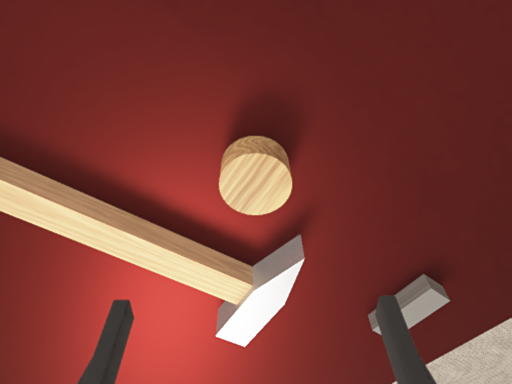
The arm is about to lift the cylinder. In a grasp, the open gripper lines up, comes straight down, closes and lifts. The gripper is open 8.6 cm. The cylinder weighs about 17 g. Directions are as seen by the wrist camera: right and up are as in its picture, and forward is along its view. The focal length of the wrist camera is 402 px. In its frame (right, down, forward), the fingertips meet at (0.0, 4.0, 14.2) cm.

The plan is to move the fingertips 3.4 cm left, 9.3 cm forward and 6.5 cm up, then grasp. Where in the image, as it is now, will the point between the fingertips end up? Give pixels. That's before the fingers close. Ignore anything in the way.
(197, 150)

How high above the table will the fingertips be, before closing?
0.3 cm

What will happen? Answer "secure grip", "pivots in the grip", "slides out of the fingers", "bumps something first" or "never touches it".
bumps something first
